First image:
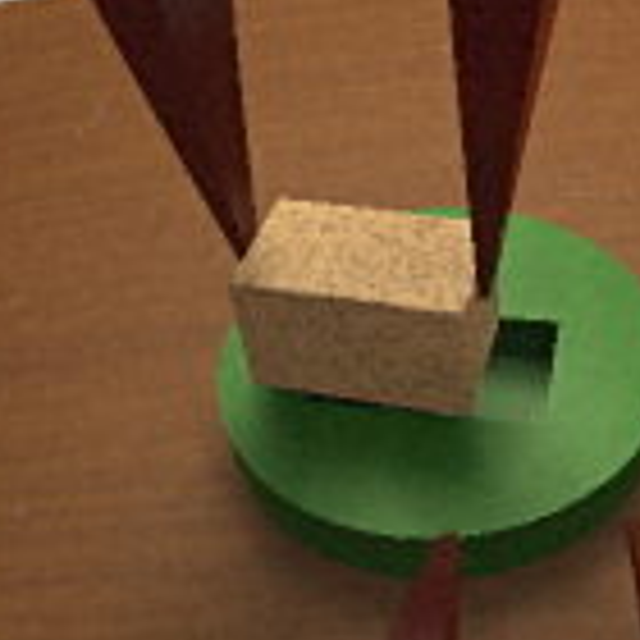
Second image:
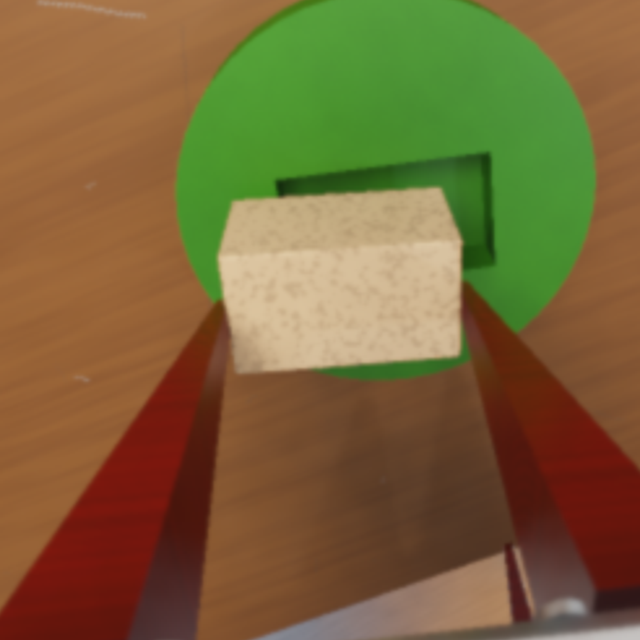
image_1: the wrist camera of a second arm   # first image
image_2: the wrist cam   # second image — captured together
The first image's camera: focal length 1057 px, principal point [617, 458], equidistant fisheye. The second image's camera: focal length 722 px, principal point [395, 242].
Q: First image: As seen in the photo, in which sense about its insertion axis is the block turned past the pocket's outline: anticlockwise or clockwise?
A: clockwise

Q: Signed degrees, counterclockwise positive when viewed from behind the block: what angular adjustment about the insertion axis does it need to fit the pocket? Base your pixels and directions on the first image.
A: +4

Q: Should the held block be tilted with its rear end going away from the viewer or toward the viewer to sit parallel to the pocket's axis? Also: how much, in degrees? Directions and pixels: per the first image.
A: 1 degree toward

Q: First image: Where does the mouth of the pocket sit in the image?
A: [436, 360]

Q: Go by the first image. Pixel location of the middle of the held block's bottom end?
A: [377, 354]

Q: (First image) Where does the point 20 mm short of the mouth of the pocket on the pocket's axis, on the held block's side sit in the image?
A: [430, 287]

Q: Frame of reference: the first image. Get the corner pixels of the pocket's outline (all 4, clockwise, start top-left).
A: [341, 302], [560, 322], [543, 425], [305, 402]

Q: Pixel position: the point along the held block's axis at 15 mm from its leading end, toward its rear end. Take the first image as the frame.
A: [369, 298]

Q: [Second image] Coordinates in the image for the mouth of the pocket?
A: [390, 225]

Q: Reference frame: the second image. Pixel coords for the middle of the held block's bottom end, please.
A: [341, 247]

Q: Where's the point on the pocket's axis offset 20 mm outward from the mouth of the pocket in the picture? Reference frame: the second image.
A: [399, 267]

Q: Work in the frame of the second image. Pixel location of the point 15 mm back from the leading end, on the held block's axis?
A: [343, 279]

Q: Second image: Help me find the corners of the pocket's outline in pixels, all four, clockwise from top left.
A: [274, 179], [490, 151], [495, 266], [296, 293]

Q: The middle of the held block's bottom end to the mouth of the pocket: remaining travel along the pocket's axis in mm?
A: 2.9 mm

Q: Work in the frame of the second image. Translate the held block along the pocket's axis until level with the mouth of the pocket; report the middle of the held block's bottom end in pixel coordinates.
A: [341, 241]

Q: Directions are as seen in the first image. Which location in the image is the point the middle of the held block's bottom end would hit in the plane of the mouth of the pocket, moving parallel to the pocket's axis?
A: [378, 363]

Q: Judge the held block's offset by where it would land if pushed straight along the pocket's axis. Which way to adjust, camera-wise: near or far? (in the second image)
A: Near.

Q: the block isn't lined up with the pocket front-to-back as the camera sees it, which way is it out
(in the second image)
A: back, away from the camera

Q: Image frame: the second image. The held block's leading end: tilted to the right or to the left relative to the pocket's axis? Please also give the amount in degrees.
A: 0 degrees
